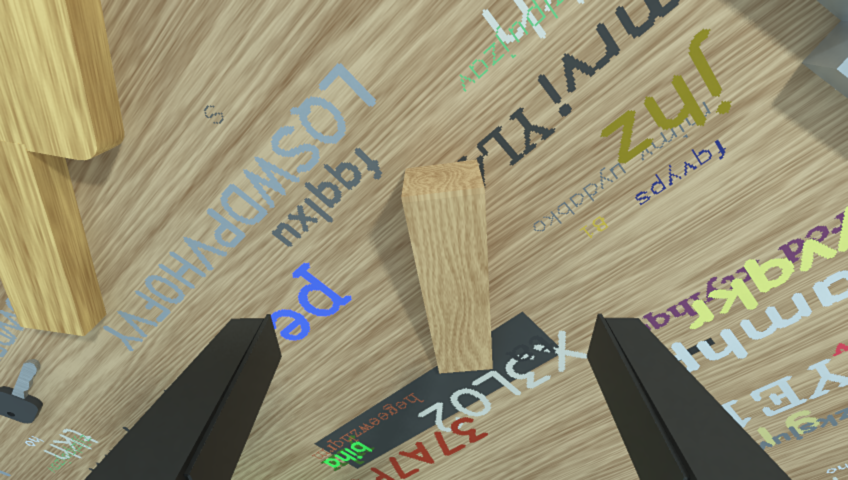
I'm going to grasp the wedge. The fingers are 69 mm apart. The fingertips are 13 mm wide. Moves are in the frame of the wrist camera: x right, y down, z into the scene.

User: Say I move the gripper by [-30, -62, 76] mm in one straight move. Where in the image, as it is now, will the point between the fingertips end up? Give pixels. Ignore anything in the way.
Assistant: [354, 137]

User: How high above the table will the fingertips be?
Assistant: -21 mm

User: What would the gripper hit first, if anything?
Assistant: The wedge

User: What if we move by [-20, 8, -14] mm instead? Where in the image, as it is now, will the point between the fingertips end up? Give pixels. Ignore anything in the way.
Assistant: [327, 397]

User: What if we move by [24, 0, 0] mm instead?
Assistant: [540, 335]
